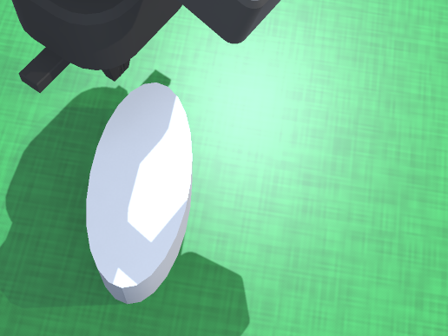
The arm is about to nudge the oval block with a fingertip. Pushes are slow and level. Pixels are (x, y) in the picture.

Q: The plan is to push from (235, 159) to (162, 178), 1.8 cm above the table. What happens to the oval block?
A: It slides along with almost no turn.
